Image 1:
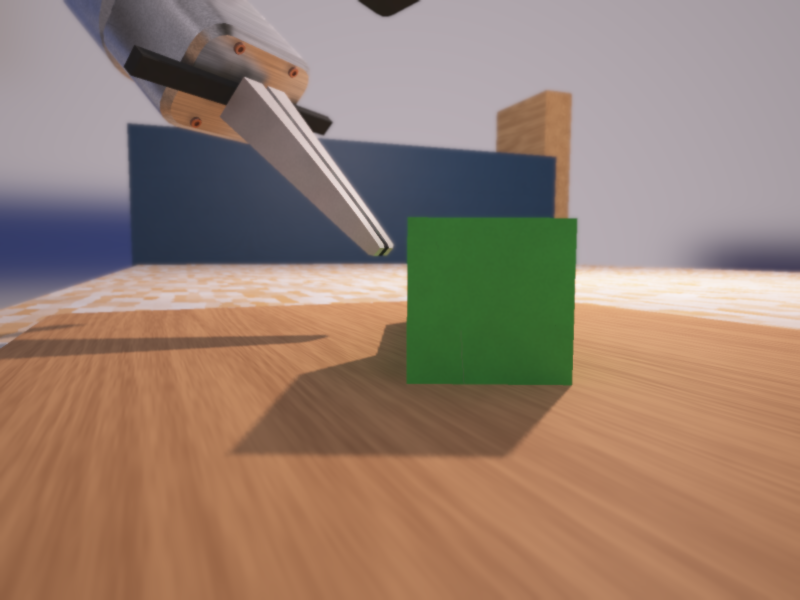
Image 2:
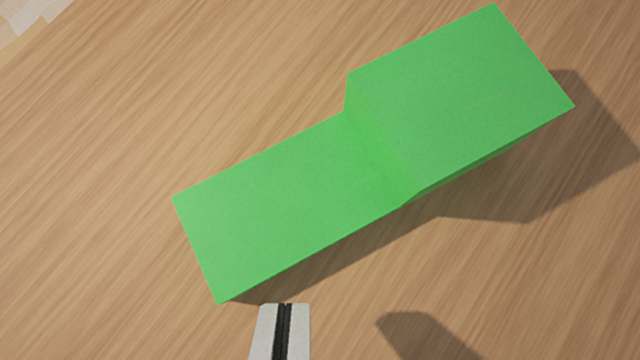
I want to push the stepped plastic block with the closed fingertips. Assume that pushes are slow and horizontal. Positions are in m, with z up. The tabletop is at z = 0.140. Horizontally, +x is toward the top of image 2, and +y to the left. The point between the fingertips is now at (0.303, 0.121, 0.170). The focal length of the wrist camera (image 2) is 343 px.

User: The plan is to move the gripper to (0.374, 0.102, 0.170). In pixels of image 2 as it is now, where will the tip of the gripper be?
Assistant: (350, 64)

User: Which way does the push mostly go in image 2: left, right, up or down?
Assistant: up

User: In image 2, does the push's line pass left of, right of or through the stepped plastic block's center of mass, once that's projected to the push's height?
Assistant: Left of it

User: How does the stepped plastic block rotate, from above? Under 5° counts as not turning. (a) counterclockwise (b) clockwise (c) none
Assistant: b

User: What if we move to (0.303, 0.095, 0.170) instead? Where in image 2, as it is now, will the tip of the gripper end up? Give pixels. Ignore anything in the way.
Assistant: (384, 308)

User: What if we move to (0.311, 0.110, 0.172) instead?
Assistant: (327, 275)

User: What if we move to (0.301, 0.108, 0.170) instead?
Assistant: (334, 316)

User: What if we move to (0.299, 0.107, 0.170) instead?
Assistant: (340, 324)
